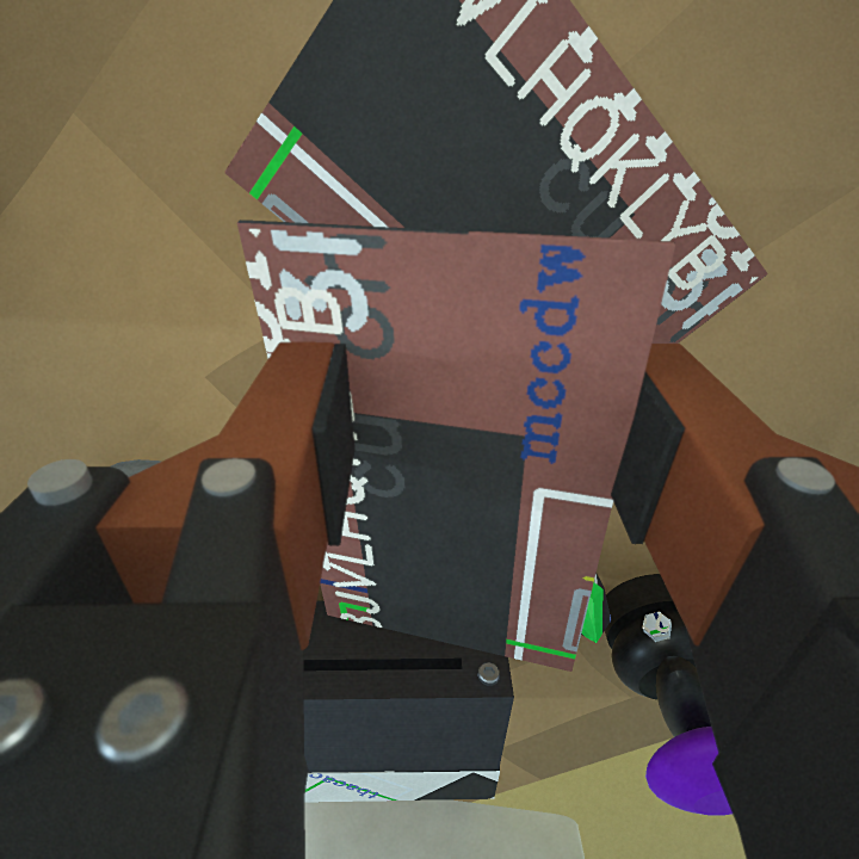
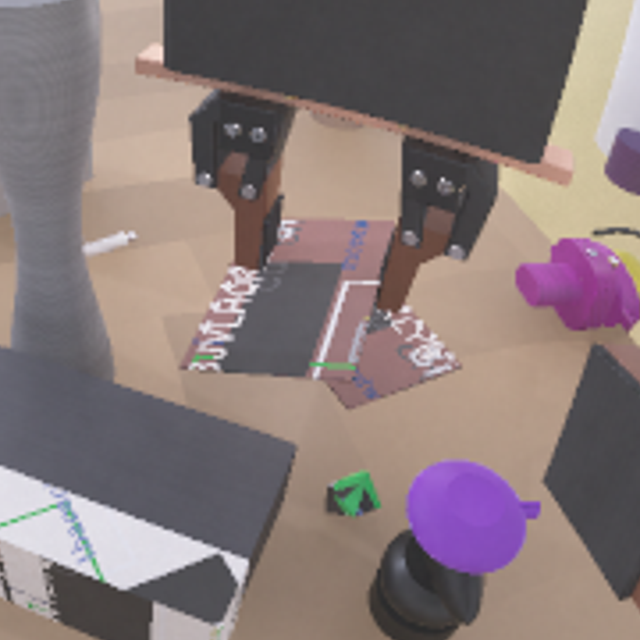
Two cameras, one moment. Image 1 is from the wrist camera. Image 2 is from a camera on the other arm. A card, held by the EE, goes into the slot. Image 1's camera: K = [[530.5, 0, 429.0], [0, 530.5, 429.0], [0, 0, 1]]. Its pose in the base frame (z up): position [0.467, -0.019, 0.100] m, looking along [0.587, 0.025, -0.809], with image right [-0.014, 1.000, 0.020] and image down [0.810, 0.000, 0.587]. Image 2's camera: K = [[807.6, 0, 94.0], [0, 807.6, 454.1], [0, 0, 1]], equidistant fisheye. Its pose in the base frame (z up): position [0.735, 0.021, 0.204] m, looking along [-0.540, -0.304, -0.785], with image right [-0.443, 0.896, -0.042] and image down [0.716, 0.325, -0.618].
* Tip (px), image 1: [443, 640]
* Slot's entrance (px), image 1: [350, 664]
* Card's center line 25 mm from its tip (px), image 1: [442, 564]
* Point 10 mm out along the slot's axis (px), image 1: [347, 641]
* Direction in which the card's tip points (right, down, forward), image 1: [0.03, 0.81, 0.59]
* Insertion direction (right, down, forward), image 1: [-0.01, 0.81, 0.59]
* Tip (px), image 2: [262, 374]
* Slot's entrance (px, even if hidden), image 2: [162, 418]
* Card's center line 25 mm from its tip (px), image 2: [283, 321]
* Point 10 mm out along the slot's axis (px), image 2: [175, 395]
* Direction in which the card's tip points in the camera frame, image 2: [-0.41, 0.73, -0.55]
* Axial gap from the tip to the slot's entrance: 22 mm
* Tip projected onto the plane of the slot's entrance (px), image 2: [237, 426]
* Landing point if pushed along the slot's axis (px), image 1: [440, 693]

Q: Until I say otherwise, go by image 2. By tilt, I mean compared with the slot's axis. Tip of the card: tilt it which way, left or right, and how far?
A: 2° to the left

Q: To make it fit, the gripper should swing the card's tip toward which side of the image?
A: Left

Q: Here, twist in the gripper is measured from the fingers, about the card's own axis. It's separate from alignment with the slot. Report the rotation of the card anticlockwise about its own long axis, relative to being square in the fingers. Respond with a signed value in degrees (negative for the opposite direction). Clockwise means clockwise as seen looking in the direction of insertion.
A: -16

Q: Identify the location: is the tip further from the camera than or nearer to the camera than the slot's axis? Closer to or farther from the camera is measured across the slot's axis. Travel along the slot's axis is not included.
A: Nearer

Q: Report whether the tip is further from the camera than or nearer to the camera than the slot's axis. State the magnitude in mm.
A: 13 mm nearer

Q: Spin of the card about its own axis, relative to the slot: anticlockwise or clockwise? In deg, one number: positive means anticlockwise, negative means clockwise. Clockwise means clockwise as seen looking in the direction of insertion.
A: -16

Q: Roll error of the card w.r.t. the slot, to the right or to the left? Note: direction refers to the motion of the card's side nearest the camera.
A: Left

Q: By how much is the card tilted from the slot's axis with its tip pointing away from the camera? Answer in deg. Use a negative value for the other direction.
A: -1
